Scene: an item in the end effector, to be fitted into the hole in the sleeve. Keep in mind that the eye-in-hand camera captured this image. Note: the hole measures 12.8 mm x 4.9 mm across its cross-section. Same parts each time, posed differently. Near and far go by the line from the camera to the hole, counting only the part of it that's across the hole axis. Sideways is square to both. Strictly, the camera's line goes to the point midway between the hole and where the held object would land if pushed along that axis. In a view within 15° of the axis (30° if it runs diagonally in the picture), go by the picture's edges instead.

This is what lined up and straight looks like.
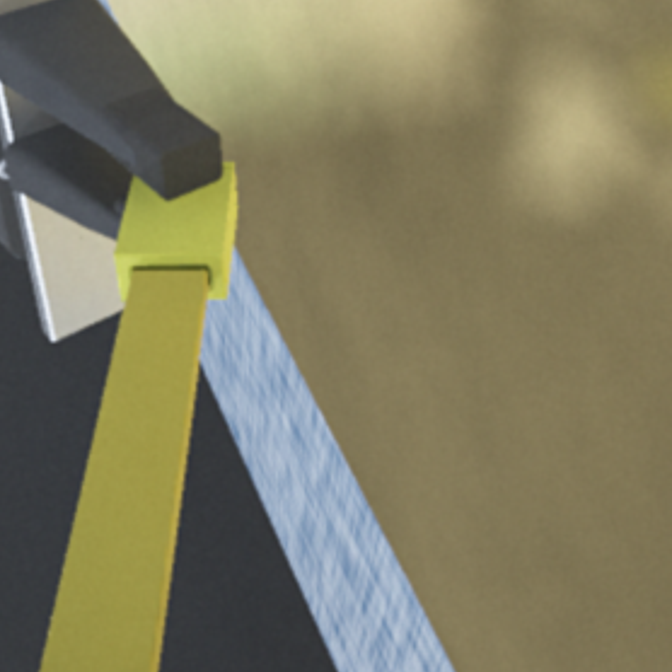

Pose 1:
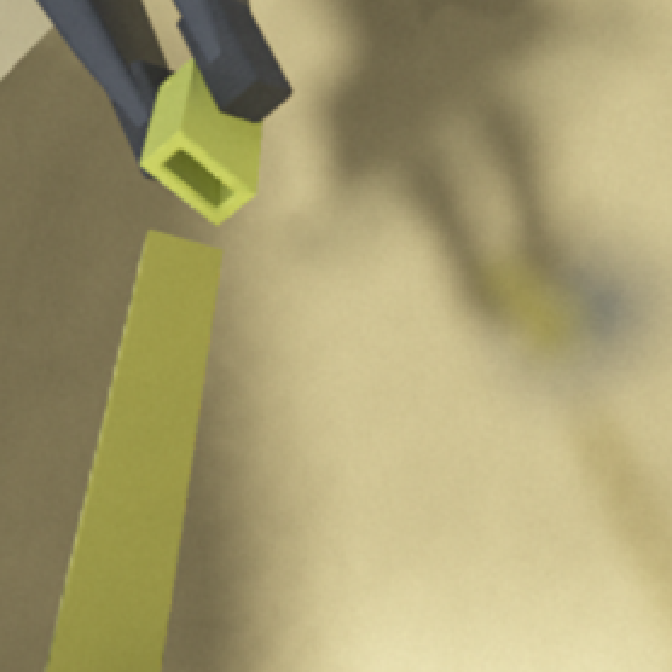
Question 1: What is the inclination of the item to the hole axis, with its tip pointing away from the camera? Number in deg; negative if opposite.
-6
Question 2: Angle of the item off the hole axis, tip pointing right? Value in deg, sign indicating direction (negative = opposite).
1
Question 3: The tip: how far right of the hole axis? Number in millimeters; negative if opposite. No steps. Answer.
-0.6
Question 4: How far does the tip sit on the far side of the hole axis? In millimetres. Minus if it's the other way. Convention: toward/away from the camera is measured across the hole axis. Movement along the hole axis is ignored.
3.6

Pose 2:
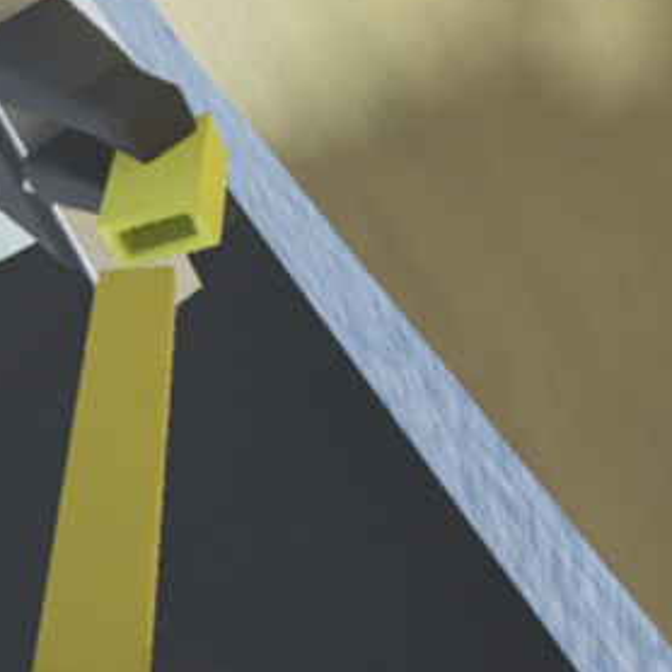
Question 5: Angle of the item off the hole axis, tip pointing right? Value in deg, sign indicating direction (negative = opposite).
-3
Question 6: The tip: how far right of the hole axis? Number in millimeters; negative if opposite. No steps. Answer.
-2.0
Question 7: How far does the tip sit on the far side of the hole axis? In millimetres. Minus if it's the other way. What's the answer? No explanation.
5.3

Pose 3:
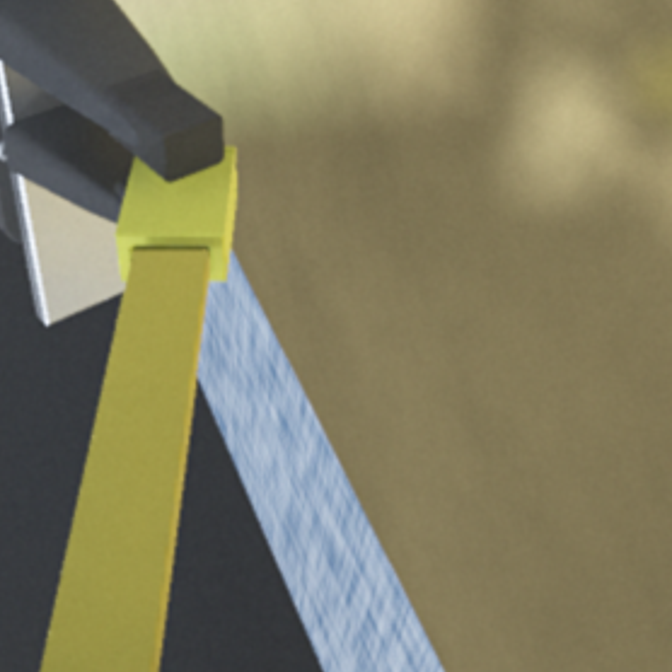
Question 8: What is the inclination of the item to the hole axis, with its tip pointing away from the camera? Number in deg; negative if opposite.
-3
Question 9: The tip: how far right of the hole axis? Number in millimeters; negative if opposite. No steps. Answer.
0.1
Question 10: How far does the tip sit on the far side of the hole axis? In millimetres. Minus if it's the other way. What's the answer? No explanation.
-2.4

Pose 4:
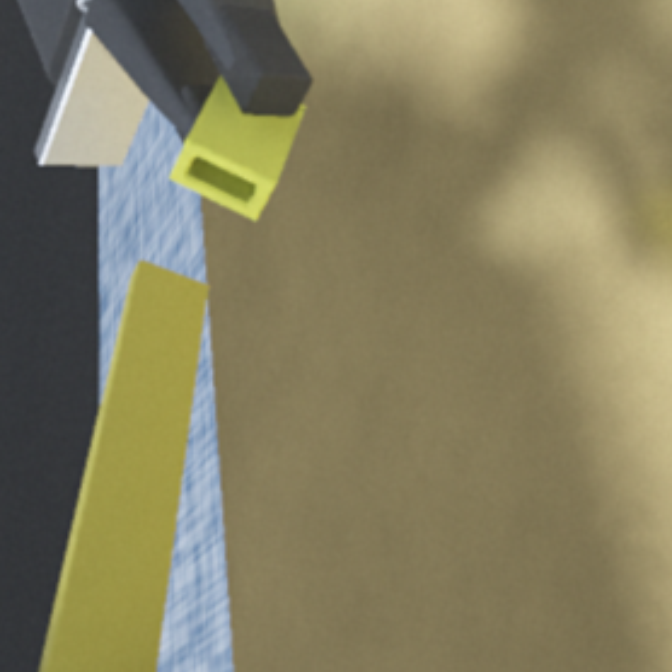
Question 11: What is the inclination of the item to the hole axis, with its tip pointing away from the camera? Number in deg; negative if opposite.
5
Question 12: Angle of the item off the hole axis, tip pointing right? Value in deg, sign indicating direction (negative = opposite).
-9
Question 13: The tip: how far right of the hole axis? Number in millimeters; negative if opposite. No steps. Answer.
-0.9
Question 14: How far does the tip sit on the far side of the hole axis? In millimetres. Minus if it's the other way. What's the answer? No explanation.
3.8

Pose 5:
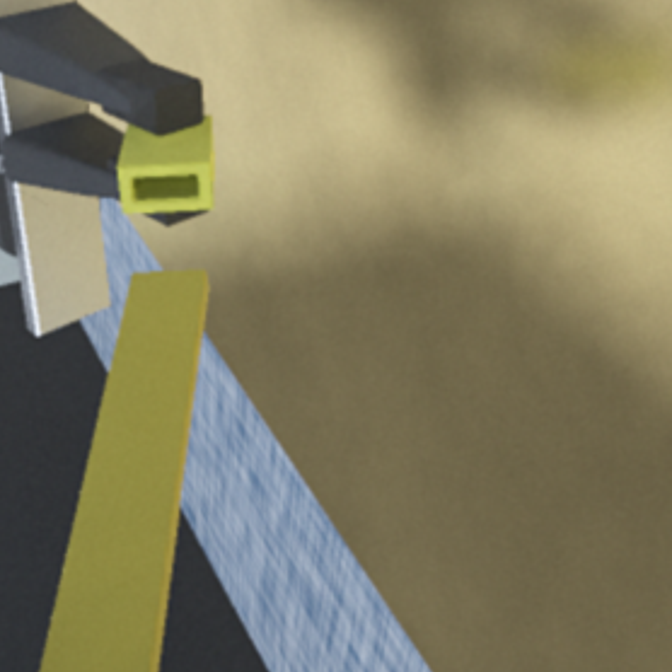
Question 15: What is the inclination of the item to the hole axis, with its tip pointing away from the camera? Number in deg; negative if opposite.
-11
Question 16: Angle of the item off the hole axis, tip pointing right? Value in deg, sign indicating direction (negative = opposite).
3
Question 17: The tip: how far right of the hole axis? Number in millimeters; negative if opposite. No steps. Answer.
2.5
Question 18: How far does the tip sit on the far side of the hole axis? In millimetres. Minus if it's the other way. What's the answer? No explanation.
0.9

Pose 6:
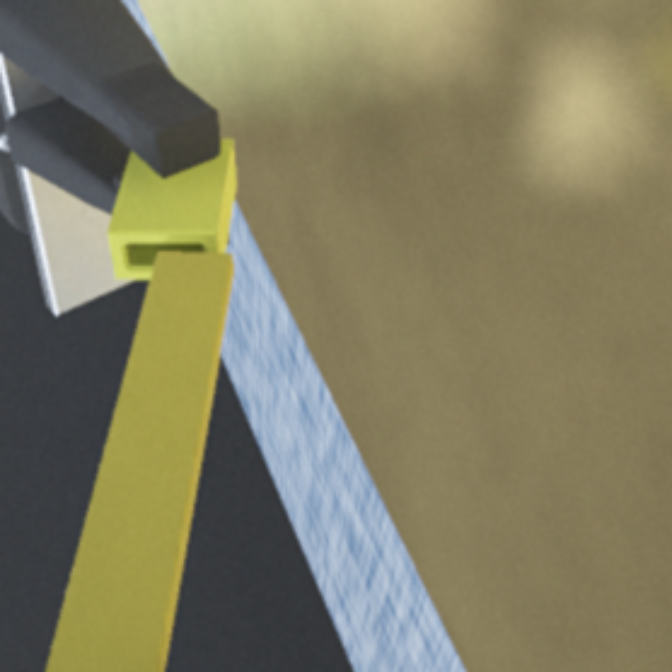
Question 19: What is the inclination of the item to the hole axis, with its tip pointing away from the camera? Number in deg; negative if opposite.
-2
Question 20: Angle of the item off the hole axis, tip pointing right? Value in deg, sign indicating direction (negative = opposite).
1
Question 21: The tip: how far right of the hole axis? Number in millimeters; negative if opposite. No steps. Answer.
5.2
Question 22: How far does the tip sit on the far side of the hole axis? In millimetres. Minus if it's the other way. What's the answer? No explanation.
-1.2

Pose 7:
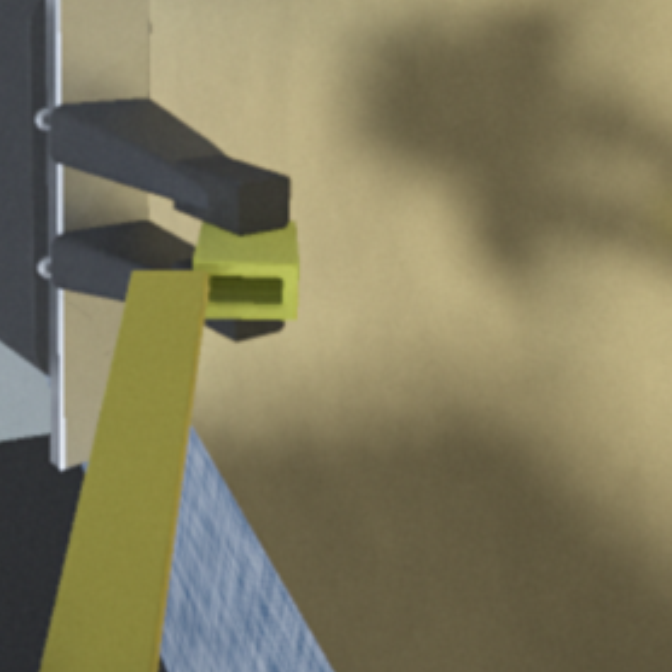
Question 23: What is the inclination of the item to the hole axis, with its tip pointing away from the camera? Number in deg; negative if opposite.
-20
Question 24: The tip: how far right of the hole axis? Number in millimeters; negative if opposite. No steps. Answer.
-12.7
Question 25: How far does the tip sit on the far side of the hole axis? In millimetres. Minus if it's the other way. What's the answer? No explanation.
-0.5
